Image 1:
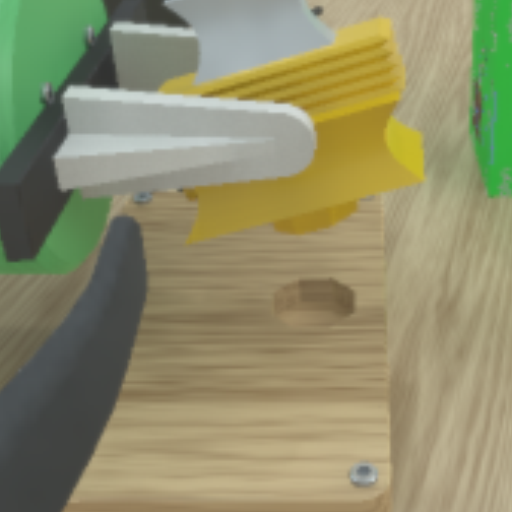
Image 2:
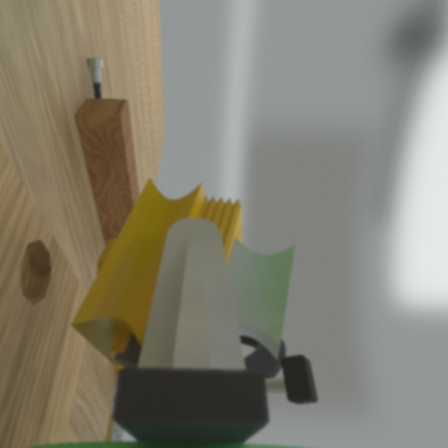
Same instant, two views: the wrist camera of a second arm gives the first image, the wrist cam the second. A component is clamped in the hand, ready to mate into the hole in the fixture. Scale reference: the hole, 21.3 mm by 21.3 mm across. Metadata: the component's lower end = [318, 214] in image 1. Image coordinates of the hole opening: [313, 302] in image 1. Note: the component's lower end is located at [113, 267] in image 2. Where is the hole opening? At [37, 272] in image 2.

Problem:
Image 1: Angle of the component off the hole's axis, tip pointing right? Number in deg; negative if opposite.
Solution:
15

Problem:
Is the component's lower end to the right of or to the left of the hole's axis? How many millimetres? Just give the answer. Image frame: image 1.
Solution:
Right, 2.5 mm

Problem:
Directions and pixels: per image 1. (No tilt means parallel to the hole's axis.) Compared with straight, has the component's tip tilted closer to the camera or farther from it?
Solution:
Closer to the camera.
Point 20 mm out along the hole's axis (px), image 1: [309, 235]
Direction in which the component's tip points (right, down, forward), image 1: [0.30, 0.89, 0.35]
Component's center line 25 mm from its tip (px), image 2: [180, 280]
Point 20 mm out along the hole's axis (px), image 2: [95, 273]
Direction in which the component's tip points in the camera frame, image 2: [-0.95, -0.15, 0.28]
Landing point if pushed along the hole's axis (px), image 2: [39, 266]
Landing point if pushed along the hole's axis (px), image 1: [323, 302]
